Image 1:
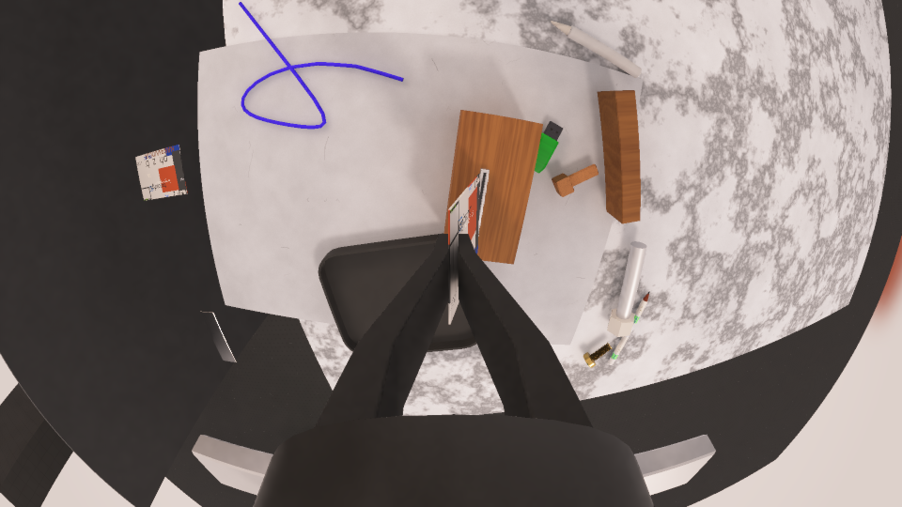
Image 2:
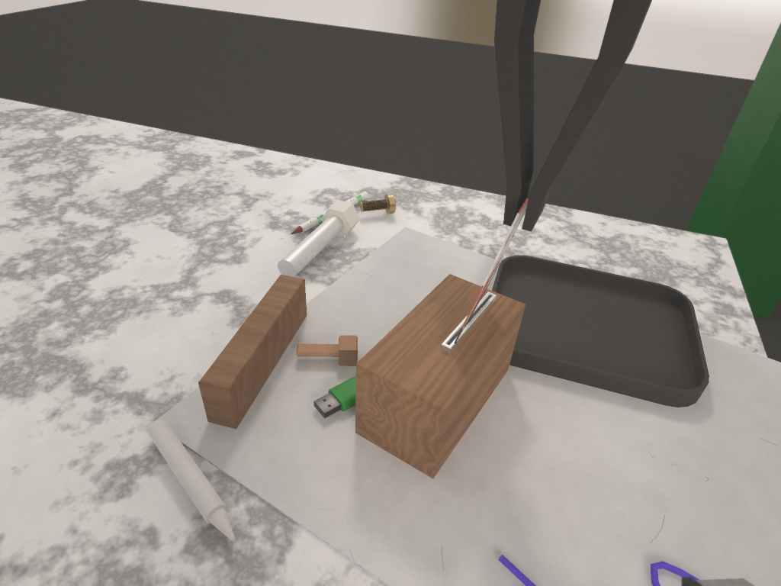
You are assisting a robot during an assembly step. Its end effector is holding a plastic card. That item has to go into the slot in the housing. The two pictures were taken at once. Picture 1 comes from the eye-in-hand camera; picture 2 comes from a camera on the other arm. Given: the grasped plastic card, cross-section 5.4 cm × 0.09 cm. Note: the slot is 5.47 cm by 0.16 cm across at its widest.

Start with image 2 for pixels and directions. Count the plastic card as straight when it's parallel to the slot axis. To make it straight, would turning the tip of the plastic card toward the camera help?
Yes

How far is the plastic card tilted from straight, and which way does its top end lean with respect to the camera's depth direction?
4 degrees, top end toward the camera

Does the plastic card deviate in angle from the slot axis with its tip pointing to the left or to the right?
Left

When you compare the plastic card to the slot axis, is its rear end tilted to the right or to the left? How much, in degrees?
12 degrees right

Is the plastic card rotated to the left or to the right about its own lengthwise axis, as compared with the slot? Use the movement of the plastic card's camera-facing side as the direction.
Right

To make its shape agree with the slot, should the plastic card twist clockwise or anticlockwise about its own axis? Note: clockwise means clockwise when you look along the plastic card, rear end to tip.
Clockwise
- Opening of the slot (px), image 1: x=478, y=212
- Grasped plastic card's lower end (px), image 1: x=478, y=214
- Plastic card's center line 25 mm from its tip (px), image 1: x=472, y=226
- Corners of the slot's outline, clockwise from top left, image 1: x=483, y=173, x=486, y=174, x=473, y=249, x=470, y=248
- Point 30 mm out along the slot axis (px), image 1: x=481, y=229
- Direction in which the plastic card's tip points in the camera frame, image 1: [0.21, -0.41, 0.89]
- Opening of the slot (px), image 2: x=470, y=317
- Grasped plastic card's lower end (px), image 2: x=471, y=314
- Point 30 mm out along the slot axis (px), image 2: x=478, y=274
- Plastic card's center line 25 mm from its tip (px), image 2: x=486, y=283
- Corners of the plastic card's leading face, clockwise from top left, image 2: x=484, y=289, x=486, y=290, x=456, y=342, x=454, y=341
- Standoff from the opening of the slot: 2 mm
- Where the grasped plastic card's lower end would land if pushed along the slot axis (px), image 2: x=470, y=317
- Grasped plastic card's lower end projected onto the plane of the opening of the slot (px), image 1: x=478, y=212

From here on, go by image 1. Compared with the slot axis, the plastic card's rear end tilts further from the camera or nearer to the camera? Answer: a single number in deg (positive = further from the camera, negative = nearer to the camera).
-4
